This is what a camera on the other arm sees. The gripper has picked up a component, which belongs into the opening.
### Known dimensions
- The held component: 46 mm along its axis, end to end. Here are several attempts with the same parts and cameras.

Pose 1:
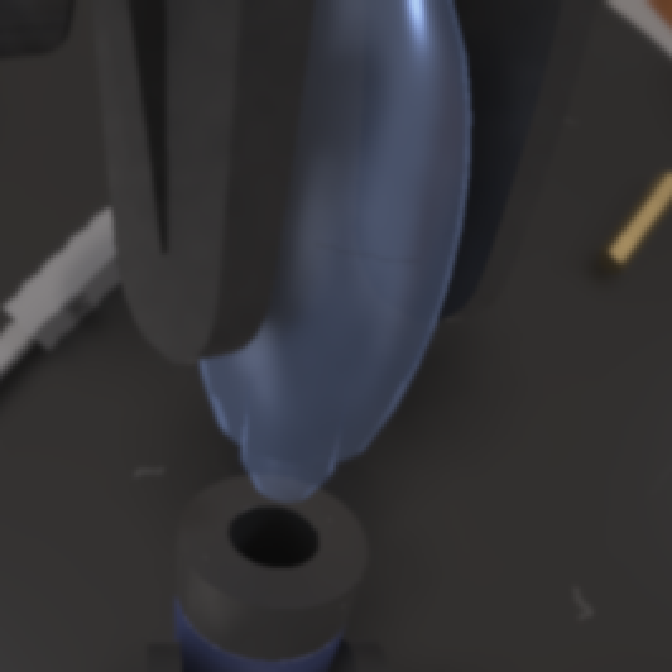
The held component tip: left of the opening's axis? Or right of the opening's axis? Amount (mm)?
0.0 mm
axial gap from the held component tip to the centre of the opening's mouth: 7.2 mm

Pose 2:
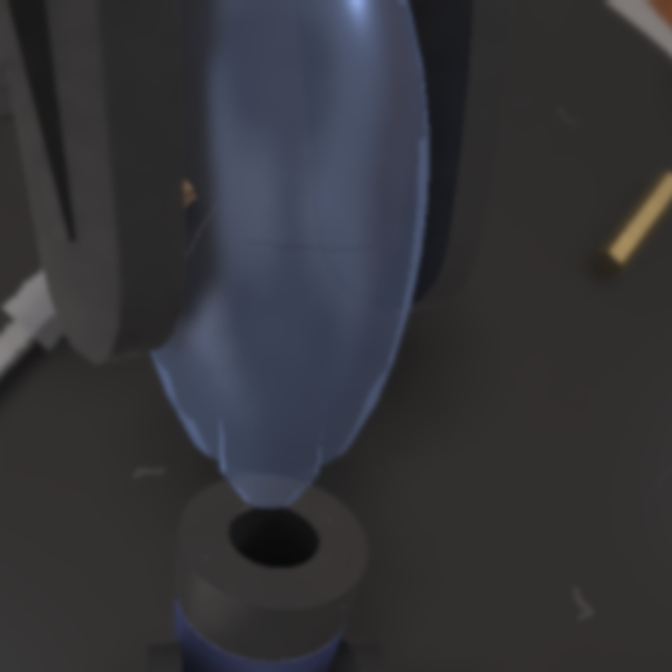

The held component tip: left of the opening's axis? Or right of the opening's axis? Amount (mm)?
left, 1.3 mm
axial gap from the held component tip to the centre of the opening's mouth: 9.0 mm

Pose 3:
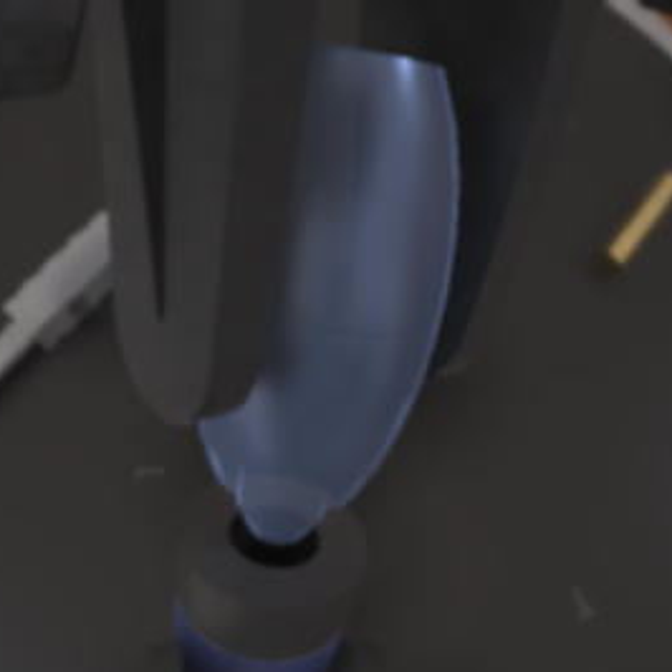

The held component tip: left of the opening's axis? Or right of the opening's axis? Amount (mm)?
right, 0.1 mm
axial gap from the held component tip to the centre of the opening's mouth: 1.6 mm

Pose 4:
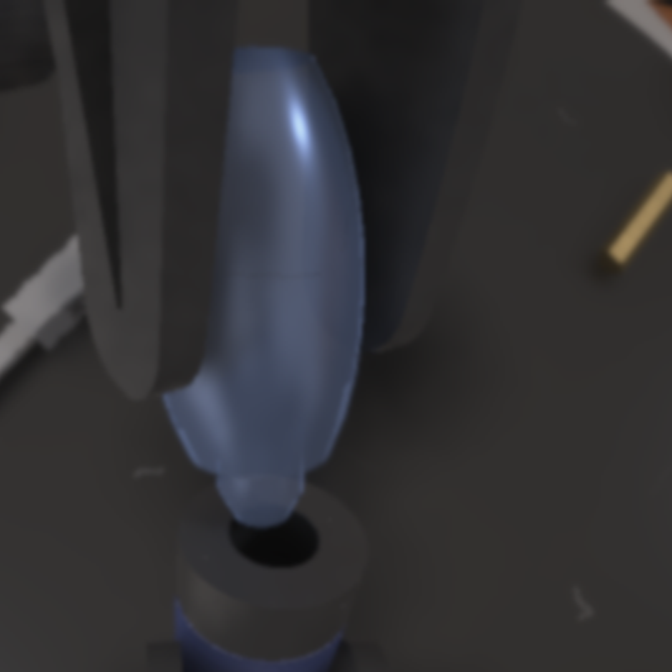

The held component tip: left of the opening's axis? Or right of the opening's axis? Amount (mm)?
left, 1.7 mm
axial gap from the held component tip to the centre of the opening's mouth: 0.8 mm

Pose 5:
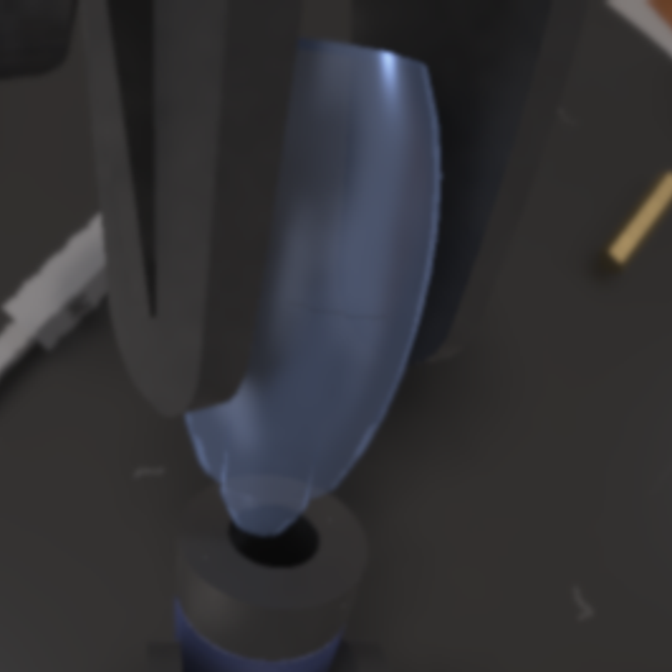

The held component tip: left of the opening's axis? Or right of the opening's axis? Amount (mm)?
left, 1.8 mm
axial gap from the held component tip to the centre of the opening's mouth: 1.7 mm
